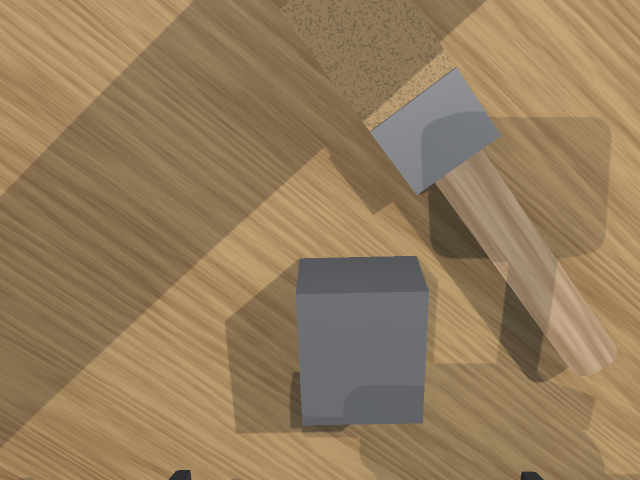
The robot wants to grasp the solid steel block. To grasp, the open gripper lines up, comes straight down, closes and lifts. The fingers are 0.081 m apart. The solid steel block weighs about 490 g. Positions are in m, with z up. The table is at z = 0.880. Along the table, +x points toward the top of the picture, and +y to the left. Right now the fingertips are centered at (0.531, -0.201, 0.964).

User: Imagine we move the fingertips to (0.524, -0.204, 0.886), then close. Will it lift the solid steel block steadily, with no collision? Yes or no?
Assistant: Yes

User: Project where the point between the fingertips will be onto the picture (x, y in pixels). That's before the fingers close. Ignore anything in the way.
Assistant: (351, 331)

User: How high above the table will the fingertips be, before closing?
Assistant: 0.006 m
